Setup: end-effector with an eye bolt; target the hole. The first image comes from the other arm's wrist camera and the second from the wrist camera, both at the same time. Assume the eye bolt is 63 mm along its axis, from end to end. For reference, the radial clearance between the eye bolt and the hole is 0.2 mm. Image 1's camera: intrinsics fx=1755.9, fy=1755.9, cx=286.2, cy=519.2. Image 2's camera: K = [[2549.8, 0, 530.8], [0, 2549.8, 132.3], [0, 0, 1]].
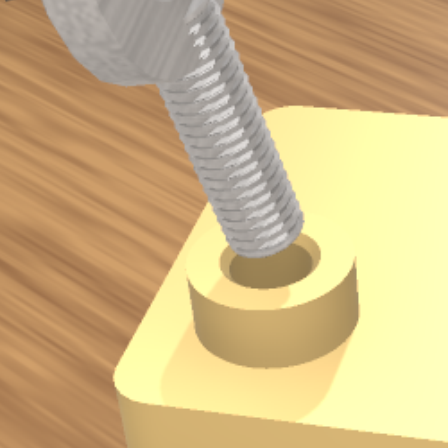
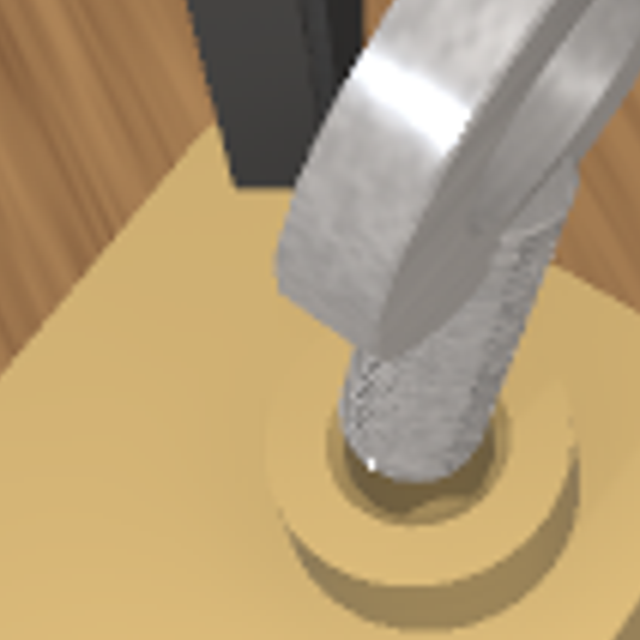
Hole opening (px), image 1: (270, 258)
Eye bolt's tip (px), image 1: (266, 232)
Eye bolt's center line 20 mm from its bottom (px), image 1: (211, 102)
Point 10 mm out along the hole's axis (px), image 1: (262, 189)
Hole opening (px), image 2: (418, 438)
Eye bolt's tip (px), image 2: (411, 416)
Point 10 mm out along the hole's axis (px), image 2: (401, 377)
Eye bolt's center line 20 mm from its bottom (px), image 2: (456, 277)
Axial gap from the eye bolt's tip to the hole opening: 3.9 mm
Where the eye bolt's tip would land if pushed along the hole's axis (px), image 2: (418, 439)
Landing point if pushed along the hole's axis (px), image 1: (269, 258)
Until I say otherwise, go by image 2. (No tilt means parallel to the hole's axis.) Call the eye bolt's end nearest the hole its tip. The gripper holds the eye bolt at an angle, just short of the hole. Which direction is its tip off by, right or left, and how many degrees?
Left, 14 degrees
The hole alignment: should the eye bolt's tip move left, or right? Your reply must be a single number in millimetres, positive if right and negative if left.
0.0
